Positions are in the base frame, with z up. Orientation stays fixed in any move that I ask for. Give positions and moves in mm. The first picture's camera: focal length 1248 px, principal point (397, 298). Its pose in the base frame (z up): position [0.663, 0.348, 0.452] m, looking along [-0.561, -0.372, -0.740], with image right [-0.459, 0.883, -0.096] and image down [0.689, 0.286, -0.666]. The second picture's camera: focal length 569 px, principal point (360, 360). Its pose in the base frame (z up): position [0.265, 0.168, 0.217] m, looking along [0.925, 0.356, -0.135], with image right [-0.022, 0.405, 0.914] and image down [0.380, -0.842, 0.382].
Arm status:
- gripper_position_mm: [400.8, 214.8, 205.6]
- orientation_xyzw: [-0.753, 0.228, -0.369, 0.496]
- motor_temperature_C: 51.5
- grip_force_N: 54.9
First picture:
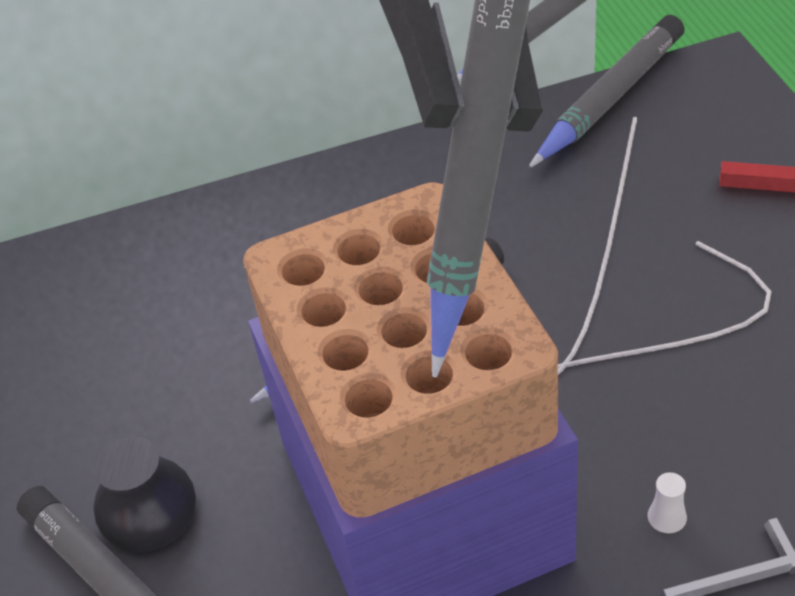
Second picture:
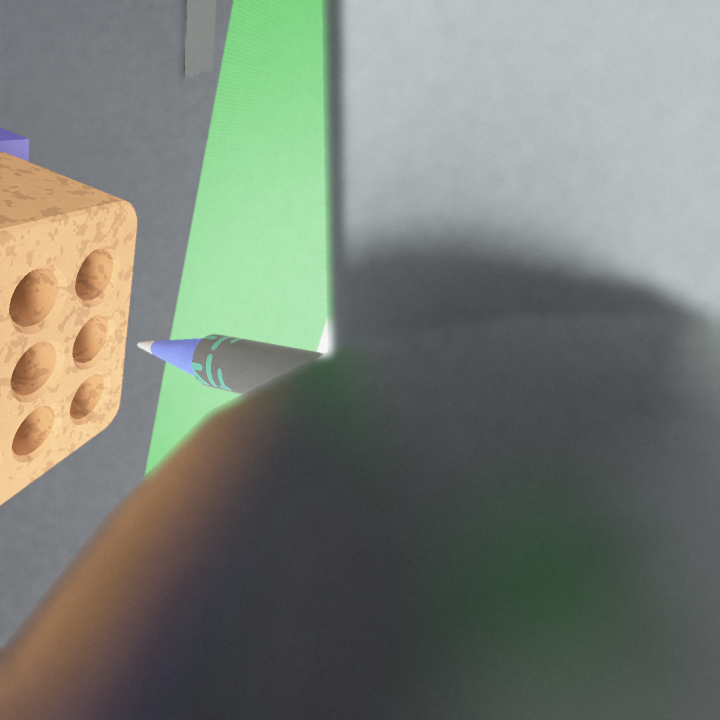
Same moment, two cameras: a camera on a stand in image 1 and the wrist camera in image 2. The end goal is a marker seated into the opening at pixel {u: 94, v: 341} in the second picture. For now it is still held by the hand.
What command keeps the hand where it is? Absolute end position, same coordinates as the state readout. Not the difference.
[400.8, 214.8, 205.6]
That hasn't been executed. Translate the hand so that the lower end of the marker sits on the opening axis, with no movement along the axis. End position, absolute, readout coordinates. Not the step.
[393.6, 208.2, 205.6]
